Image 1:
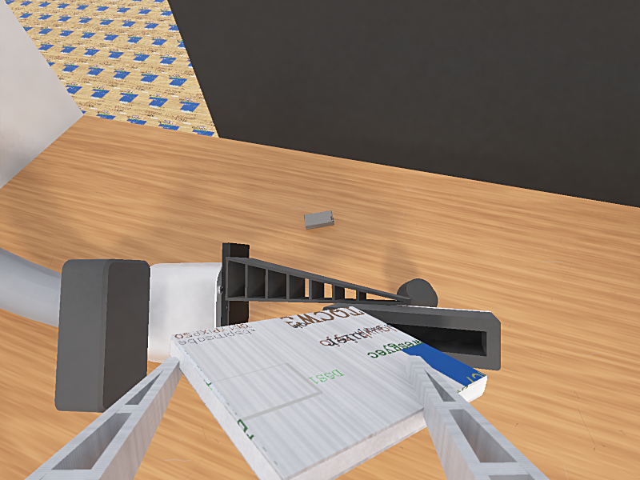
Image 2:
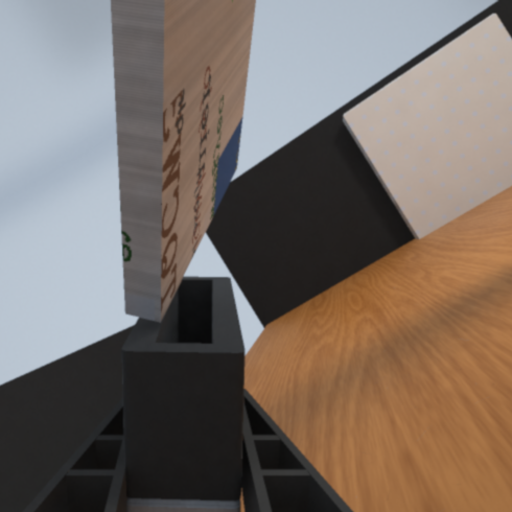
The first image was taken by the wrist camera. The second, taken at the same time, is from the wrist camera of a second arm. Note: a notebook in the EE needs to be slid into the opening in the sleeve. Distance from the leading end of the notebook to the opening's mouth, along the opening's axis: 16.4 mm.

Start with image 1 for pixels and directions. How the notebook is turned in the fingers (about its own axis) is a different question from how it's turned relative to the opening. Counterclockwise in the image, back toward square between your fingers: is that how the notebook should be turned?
Yes

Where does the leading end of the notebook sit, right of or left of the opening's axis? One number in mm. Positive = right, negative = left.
3.3

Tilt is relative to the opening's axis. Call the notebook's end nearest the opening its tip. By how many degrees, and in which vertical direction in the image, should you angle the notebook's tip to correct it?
2° down

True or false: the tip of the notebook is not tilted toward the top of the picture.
False

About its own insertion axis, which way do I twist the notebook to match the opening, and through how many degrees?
Counterclockwise, through 14 degrees.

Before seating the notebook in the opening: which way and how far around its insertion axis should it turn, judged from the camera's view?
counterclockwise 14°

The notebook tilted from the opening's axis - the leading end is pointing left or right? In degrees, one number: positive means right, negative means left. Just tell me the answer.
30
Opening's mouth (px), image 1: (404, 336)
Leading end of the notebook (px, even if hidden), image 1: (407, 343)
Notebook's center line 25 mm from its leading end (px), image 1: (365, 355)
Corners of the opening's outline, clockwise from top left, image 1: (332, 318), (486, 331), (486, 356), (332, 340)
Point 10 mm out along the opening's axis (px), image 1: (401, 340)
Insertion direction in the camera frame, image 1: [0.33, 0.07, 0.94]
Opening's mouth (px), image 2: (191, 303)
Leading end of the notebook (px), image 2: (190, 230)
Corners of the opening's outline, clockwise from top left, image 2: (177, 279), (212, 279), (213, 343), (155, 342)
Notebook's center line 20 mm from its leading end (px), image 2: (195, 149)
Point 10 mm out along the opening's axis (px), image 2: (191, 260)
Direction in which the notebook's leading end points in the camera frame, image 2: [-0.04, 0.73, 0.68]
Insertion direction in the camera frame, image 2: [0.00, 0.97, 0.23]
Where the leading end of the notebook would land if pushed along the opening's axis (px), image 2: (190, 300)
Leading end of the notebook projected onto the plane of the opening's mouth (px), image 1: (411, 336)

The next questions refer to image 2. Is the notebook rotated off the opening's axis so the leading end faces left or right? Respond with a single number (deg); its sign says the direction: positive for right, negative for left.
-2
